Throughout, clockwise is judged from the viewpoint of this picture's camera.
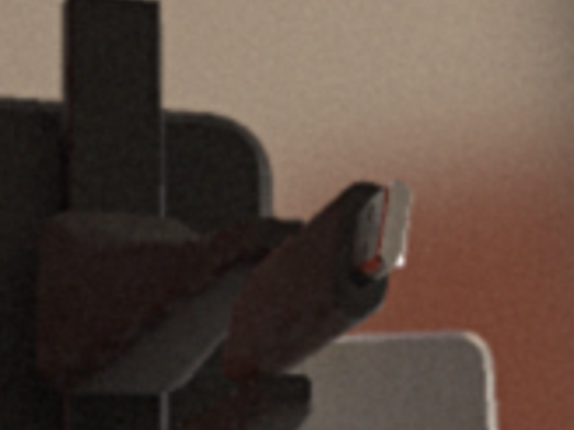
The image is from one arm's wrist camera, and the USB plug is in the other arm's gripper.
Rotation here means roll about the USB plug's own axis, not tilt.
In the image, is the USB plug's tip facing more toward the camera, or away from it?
toward
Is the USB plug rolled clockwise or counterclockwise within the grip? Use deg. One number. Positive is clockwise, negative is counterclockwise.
12.4
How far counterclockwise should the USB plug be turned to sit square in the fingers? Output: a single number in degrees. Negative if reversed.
12.4
